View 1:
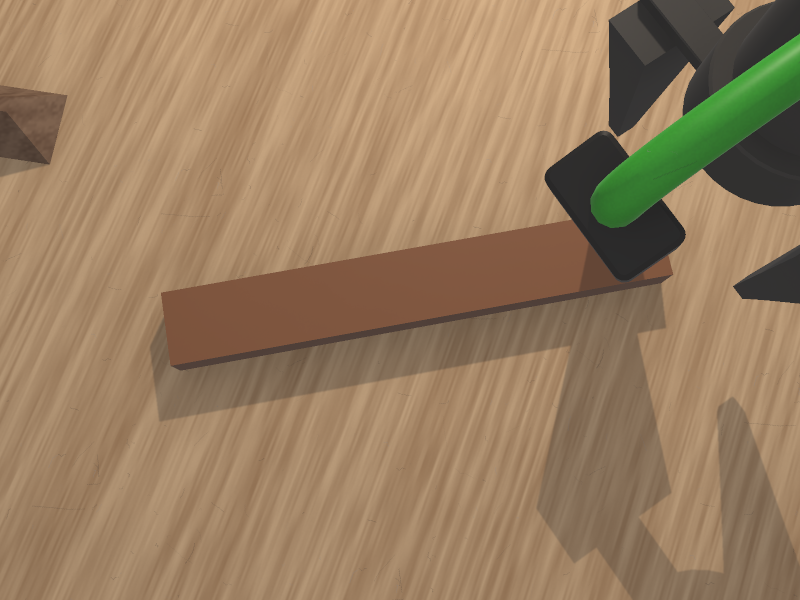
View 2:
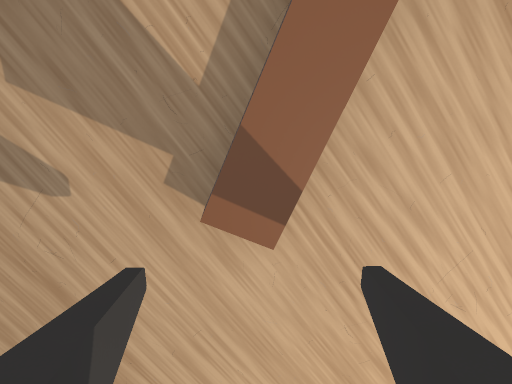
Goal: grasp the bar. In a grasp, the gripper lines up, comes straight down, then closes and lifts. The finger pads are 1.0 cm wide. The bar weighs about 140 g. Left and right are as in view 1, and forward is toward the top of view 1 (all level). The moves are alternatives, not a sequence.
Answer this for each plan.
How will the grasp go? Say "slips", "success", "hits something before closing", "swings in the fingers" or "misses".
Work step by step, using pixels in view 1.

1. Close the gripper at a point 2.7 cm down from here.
Open fingertips: (610, 153) and (718, 293)
Their height above the table: 1.2 cm
Way in: clear.
The fingers overlap it by 0.6 cm from their tips.
They meet a corner or a slope.
That's too steep for friction to hold.
Answer: slips

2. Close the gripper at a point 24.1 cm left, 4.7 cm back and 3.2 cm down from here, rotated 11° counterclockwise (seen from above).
Open fingertips: (109, 256) and (229, 380)
Their height above the table: 0.8 cm
Way in: clear.
The fingers overlap it by 1.1 cm from their tips.
They meet a corner or a slope.
That's too steep for friction to hold.
Answer: slips

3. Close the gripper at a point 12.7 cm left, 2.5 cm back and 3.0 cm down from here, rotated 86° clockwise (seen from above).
Open fingertips: (334, 326) and (472, 219)
Their height above the table: 1.0 cm
Way in: a finger hits the bar at (338, 329).
Answer: hits something before closing

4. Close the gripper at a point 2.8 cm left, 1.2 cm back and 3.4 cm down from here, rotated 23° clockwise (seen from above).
Open fingertips: (583, 168) and (625, 333)
Their height above the table: 0.5 cm
Way in: clear.
The fingers overlap it by 1.3 cm from their tips.
Width at the pads: 3.4 cm
Once gripped, the pads press on it head-on.
Weight: about 140 g
Center of mass: (417, 287), 9.5 cm horizontally from the middle of where it's gripped
The pads can hold that.
Answer: success

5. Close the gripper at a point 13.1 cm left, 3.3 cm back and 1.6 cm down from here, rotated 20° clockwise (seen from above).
Open fingertips: (373, 196) and (418, 370)
Their height above the table: 2.4 cm
Way in: clear.
Between the pads: nothing. They close 0.5 cm short of it.
Answer: misses
